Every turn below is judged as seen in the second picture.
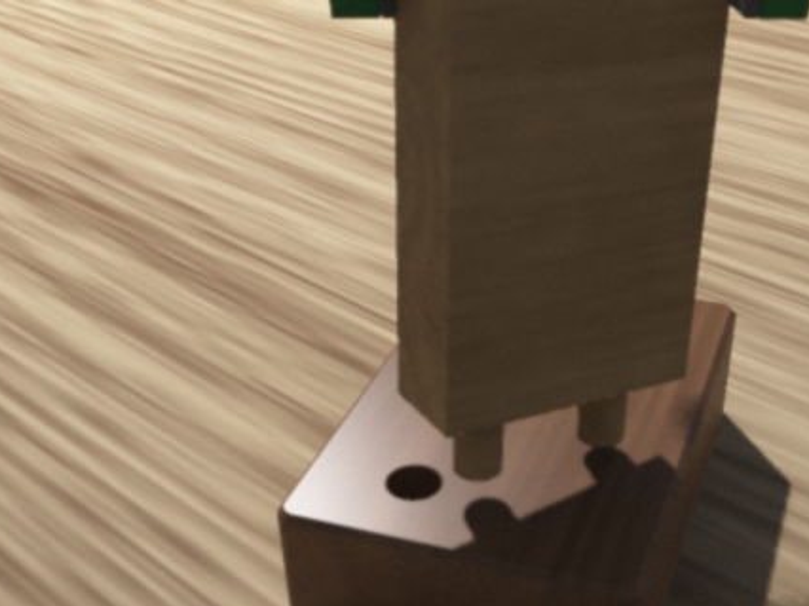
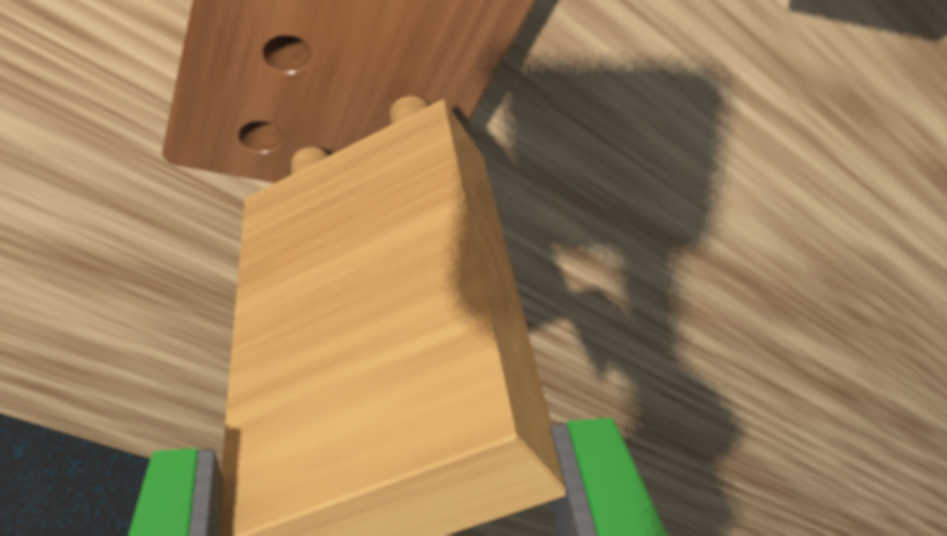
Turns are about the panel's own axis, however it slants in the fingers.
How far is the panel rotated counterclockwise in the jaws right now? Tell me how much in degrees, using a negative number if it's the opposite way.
28
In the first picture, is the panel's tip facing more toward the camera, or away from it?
away
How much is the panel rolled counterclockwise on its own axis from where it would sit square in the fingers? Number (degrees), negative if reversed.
28
